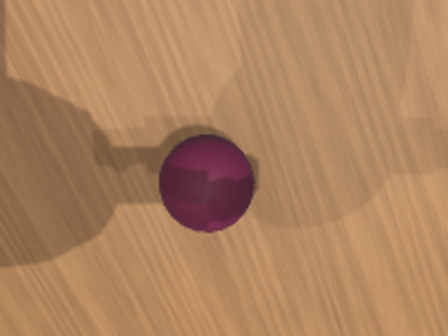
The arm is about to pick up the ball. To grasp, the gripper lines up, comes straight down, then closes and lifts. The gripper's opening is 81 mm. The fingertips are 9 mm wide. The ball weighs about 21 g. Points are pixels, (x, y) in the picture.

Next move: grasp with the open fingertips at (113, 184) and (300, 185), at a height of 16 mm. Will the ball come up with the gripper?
Yes
